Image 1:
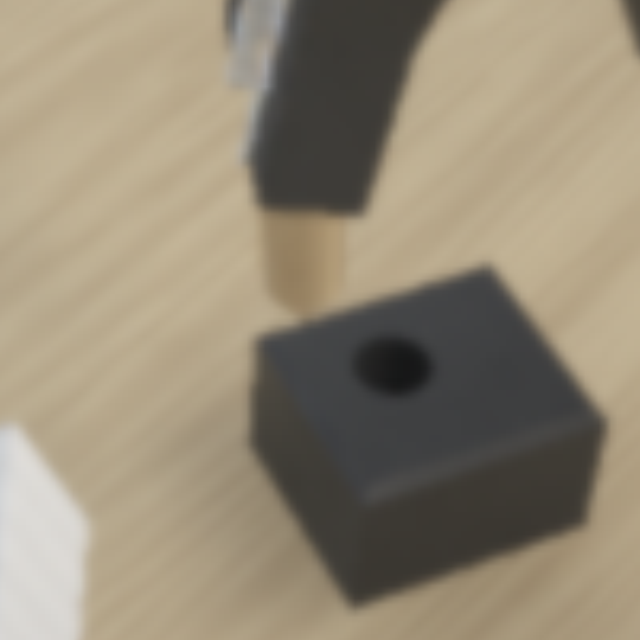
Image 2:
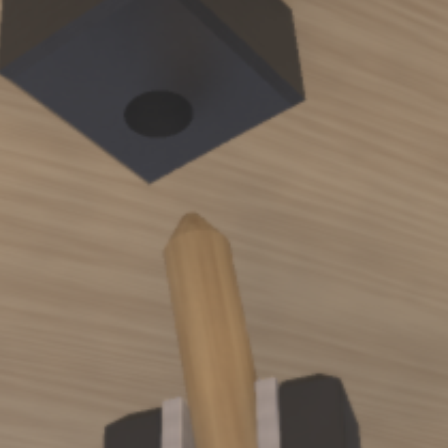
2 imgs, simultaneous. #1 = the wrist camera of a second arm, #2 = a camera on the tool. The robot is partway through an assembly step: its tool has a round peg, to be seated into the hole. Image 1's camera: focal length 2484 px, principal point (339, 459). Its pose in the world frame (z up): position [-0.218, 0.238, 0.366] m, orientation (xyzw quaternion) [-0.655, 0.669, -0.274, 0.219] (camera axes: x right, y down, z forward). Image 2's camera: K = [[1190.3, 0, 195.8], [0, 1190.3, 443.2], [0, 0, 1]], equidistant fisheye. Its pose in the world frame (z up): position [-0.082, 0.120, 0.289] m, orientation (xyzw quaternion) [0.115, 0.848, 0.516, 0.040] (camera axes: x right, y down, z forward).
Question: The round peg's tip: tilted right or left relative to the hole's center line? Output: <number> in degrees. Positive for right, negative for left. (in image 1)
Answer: 3

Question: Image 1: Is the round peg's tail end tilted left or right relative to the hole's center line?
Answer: left

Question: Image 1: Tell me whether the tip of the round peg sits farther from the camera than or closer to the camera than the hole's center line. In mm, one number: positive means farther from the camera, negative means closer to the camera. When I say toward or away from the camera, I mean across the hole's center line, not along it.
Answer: -2.1

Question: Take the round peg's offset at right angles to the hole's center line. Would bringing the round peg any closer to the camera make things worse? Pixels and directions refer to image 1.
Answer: Yes

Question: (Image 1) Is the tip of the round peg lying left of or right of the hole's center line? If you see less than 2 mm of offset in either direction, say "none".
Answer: left
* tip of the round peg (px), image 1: (303, 309)
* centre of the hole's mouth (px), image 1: (392, 365)
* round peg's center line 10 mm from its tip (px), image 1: (302, 237)
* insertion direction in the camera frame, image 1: [-0.07, 0.65, 0.75]
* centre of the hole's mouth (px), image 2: (158, 114)
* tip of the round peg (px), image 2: (190, 217)
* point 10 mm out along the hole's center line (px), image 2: (161, 182)
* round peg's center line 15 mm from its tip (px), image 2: (211, 329)
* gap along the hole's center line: 8.4 mm
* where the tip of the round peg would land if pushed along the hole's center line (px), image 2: (187, 162)
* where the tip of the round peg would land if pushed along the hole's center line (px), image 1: (298, 372)

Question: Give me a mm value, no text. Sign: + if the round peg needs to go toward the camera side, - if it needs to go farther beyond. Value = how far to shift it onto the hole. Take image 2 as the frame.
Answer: 8.5

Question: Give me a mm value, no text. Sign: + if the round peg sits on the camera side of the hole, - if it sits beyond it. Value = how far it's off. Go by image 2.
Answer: -8.5
